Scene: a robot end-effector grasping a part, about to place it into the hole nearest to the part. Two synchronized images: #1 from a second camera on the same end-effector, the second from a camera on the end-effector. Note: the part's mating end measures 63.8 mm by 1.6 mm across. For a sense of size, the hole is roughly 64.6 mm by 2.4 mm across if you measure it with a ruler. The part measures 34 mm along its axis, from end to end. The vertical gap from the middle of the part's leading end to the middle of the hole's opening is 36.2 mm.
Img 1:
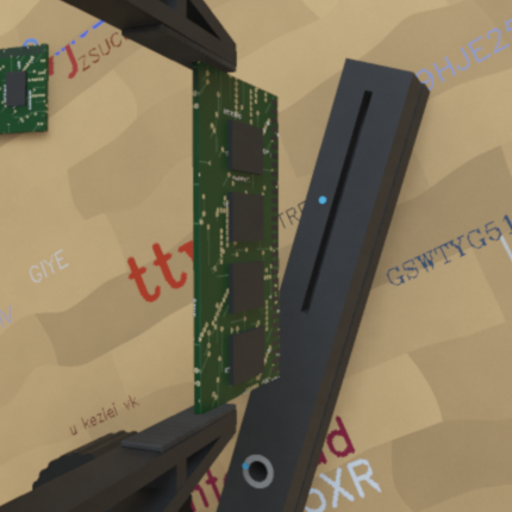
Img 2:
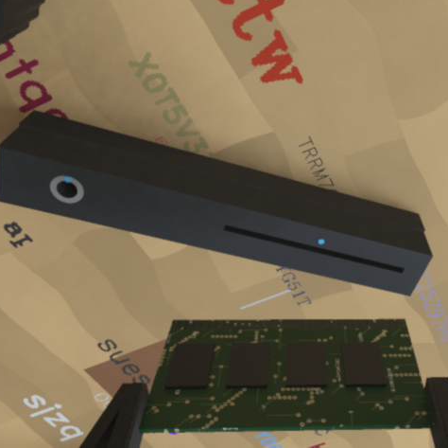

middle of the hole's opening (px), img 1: x=335, y=203
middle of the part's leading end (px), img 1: x=276, y=236
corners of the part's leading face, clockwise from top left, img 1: x=272, y=102, x=278, y=101, x=279, y=371, x=273, y=370
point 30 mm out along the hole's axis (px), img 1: x=299, y=197
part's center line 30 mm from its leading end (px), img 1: x=207, y=238
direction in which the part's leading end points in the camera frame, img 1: [0.41, -0.01, 0.91]
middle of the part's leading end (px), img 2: x=290, y=321
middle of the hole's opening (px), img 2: x=317, y=250
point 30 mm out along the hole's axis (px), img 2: x=322, y=313
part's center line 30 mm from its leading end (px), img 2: x=288, y=414
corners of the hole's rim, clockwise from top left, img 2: x=226, y=225, x=403, y=268, x=401, y=273, x=224, y=230
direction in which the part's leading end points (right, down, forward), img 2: [-0.04, -0.47, 0.88]
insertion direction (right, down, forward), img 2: [-0.05, -0.52, 0.85]
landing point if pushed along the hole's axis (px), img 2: x=290, y=241
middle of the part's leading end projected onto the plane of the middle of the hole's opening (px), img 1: x=323, y=237
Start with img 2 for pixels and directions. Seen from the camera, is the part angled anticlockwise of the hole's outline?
Yes
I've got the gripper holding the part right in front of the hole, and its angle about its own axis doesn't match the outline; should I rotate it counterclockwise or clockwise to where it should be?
Rotate it 17° clockwise.
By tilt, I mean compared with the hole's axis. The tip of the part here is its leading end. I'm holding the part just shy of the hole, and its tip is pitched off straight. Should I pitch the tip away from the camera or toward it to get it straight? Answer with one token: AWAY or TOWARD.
TOWARD
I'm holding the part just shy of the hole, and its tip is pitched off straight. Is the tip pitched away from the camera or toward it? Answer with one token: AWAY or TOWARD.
AWAY
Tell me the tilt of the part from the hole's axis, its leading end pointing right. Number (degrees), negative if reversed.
0
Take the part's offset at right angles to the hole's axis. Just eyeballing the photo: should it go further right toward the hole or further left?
It should go further right.
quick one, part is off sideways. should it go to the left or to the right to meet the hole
to the right
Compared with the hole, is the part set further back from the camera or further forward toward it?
Further forward
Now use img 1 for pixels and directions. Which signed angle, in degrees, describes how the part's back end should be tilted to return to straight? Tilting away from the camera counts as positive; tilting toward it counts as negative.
-3°
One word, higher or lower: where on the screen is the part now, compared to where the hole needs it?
lower
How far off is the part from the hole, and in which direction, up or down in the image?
9.5 mm down
